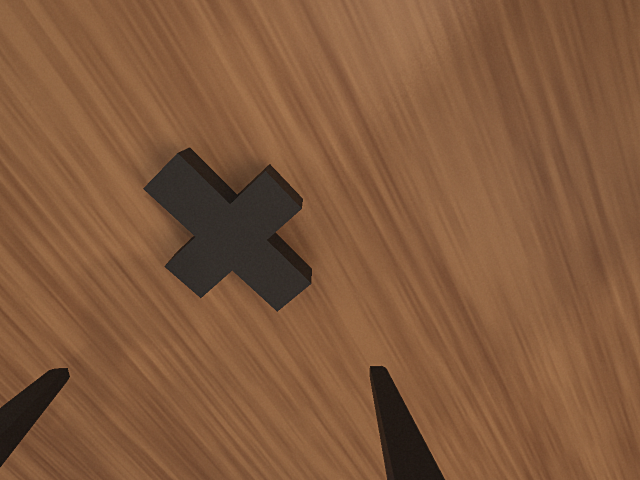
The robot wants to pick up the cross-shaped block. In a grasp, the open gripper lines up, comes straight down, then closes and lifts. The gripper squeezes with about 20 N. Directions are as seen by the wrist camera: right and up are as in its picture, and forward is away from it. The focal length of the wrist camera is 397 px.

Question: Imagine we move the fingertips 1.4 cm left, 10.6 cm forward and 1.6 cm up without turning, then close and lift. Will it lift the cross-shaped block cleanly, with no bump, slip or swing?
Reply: No.
